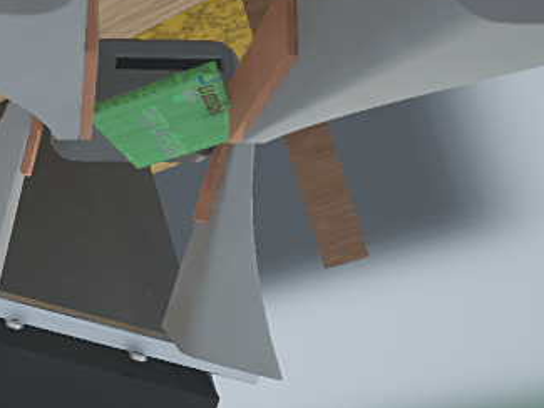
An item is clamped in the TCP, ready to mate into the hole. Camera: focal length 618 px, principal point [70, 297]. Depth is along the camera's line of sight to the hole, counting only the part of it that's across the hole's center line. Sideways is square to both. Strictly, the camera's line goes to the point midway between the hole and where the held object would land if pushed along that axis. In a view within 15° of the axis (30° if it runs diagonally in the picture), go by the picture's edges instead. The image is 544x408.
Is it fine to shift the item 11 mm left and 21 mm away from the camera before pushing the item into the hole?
No. Tilt the item's tail end 21° right and 10° away from the camera, pivoting on its leading end. Turn it 11° clockwise, as seen from its tail end. Then make that move, and push it straight in.
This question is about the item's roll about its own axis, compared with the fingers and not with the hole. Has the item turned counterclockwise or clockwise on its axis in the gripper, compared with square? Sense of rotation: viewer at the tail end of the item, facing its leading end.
counterclockwise
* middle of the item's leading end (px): [188, 149]
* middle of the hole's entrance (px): [168, 62]
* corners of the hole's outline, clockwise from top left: [116, 55], [221, 57], [221, 69], [116, 67]
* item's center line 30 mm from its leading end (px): [150, 94]
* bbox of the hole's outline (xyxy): [116, 55, 221, 69]
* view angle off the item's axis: 23°
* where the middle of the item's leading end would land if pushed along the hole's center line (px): [183, 158]
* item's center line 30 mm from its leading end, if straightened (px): [220, 84]
